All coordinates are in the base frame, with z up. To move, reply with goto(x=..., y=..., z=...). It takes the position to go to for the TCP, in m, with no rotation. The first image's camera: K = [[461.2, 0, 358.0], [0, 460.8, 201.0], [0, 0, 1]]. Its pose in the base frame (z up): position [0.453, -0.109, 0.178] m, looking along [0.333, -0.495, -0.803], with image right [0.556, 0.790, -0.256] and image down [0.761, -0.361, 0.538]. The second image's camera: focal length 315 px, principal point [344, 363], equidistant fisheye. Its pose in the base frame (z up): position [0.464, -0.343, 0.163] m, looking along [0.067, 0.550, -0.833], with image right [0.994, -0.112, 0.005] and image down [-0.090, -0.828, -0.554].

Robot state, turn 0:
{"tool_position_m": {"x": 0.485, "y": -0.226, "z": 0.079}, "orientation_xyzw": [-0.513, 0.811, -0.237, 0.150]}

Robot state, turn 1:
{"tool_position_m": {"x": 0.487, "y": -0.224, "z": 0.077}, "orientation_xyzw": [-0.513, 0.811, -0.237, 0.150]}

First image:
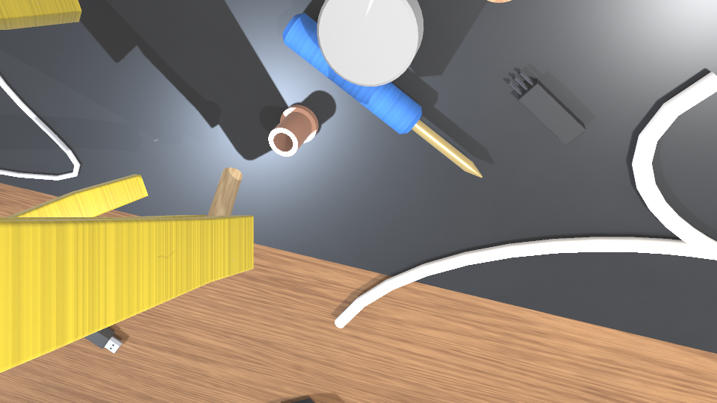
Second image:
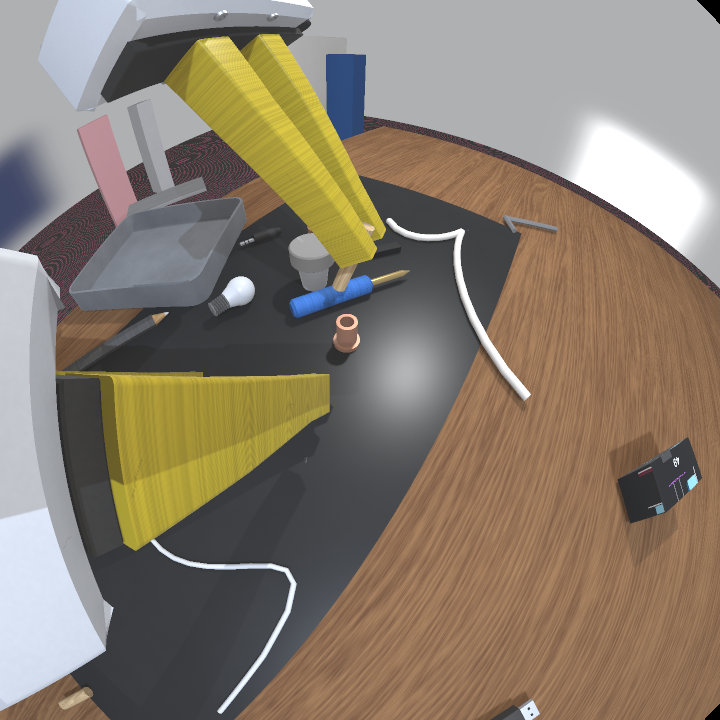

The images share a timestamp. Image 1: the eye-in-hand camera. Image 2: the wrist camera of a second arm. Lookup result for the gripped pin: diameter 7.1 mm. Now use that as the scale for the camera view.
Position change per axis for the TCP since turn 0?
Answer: {"x": 0.002, "y": 0.002, "z": -0.002}

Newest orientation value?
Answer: [-0.513, 0.811, -0.237, 0.150]

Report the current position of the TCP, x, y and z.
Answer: {"x": 0.487, "y": -0.224, "z": 0.077}
